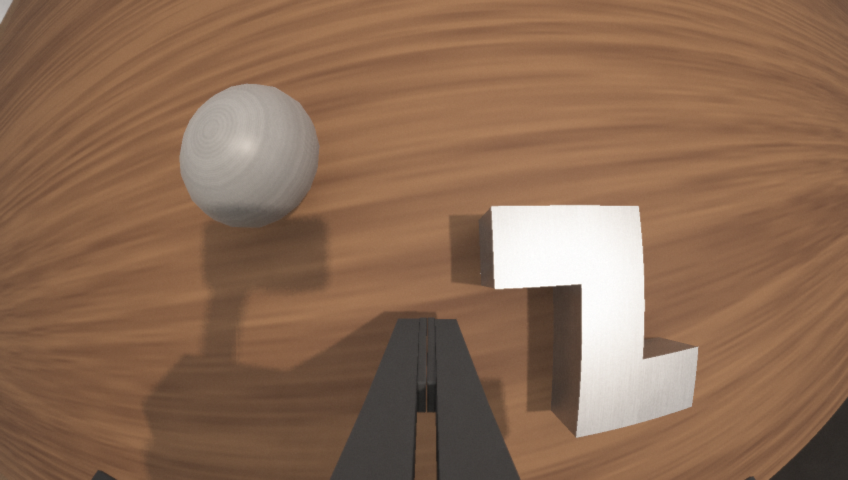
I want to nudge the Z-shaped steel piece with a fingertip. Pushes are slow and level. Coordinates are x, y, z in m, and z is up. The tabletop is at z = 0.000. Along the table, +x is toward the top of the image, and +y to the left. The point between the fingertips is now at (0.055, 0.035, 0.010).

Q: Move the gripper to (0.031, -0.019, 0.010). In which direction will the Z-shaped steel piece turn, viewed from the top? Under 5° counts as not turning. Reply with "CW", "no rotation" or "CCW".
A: CCW

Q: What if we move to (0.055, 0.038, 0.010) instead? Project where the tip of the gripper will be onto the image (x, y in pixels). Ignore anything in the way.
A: (416, 331)

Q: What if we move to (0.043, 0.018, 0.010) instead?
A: (480, 368)
